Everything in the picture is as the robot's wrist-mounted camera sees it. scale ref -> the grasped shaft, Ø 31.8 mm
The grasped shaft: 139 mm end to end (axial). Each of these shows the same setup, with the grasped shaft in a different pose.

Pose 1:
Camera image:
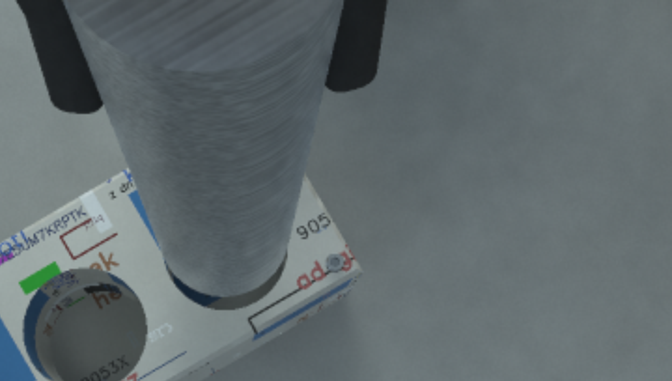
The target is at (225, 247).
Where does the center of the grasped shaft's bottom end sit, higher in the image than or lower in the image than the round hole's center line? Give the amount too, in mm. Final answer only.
0 mm
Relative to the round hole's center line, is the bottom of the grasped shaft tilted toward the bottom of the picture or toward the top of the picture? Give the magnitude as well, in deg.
0°
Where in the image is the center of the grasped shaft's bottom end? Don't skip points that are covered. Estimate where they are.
(223, 231)
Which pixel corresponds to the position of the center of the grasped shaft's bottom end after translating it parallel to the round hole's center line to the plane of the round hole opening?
(225, 249)

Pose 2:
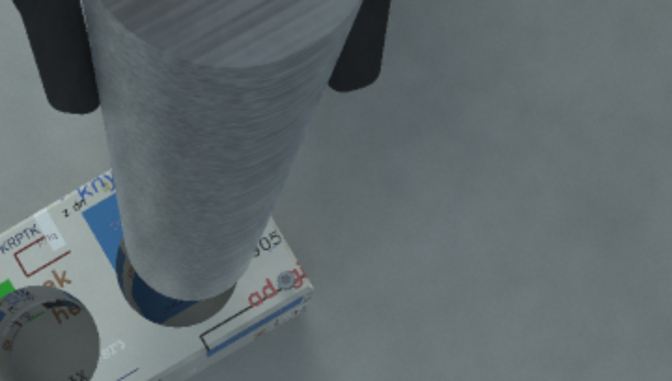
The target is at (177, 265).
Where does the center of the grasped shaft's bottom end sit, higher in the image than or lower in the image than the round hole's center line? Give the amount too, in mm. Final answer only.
higher, 3 mm
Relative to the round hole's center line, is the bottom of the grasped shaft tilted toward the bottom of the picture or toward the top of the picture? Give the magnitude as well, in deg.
0°
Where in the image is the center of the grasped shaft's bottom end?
(190, 235)
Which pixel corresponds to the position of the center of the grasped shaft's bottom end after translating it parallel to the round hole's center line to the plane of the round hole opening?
(195, 254)

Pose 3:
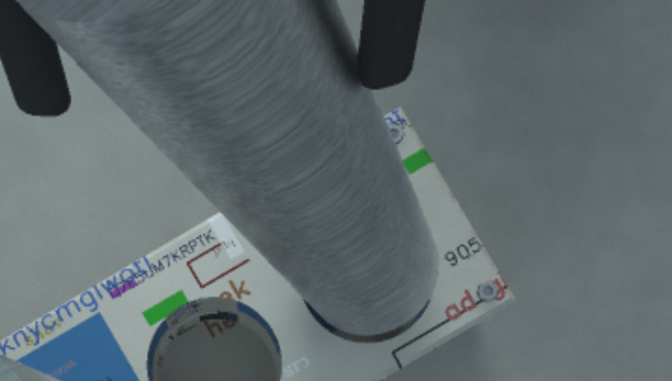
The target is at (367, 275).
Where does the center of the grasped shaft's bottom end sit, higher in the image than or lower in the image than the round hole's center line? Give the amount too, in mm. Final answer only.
0 mm
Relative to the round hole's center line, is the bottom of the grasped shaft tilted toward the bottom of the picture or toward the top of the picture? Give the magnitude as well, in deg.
down, 6°
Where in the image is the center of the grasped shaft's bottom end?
(370, 269)
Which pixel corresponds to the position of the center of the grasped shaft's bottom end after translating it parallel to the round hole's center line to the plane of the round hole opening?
(366, 274)

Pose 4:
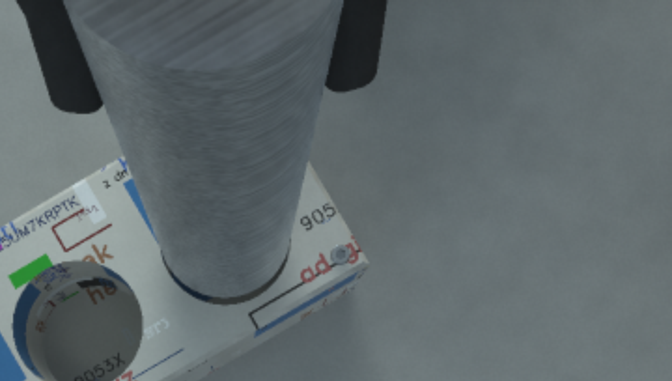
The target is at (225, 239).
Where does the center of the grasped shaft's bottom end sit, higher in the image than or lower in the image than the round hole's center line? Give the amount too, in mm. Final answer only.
0 mm
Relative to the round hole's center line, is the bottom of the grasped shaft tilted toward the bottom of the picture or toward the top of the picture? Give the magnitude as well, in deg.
0°
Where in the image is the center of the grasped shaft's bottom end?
(224, 231)
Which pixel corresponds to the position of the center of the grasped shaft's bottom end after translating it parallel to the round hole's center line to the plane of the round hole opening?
(225, 239)

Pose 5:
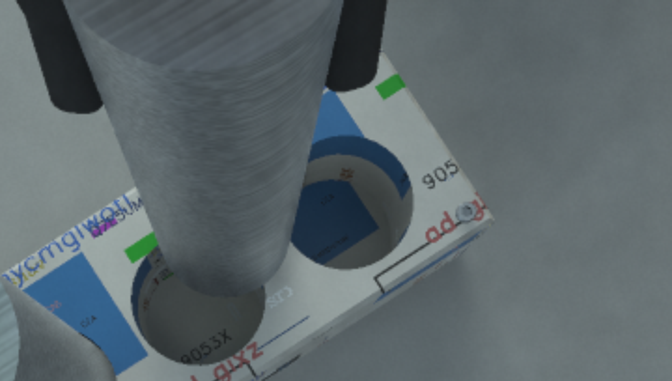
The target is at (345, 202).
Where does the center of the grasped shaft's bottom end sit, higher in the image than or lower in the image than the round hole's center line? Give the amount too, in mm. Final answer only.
lower, 7 mm
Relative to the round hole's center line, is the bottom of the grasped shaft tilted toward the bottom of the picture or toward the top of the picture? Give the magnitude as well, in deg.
0°
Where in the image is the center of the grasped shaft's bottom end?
(224, 231)
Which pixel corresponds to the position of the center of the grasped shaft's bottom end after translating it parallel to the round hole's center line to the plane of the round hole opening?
(224, 233)

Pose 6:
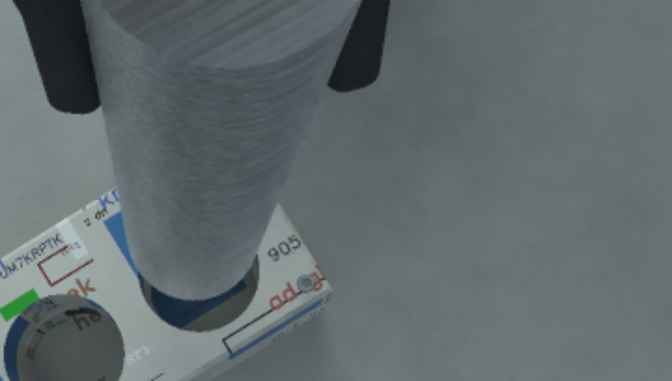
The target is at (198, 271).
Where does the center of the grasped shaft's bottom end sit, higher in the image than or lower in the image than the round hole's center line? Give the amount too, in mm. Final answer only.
higher, 4 mm
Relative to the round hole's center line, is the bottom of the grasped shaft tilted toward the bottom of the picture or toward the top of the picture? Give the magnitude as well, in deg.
0°
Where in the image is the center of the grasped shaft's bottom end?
(193, 234)
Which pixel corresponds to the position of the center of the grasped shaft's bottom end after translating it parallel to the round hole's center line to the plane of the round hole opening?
(198, 257)

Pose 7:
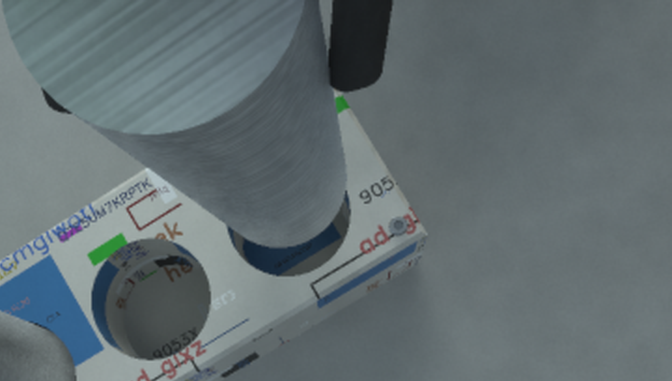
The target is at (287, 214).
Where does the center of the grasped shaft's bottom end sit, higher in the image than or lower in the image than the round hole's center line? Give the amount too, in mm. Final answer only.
higher, 2 mm
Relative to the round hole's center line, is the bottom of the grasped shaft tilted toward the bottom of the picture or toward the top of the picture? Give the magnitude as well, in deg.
up, 7°
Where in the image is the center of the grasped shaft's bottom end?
(280, 180)
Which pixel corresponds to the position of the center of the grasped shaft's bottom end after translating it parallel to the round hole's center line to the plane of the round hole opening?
(287, 205)

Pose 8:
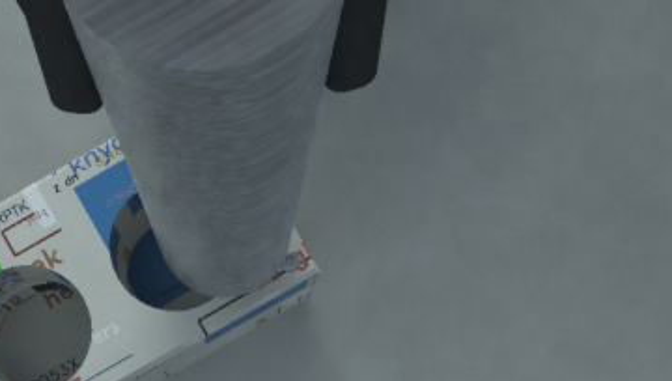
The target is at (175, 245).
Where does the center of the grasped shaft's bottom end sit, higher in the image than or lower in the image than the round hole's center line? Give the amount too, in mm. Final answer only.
higher, 2 mm
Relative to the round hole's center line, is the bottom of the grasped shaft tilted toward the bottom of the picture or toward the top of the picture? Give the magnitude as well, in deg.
0°
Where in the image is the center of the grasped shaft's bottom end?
(224, 231)
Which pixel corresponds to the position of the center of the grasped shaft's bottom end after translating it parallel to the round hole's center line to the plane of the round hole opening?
(225, 238)
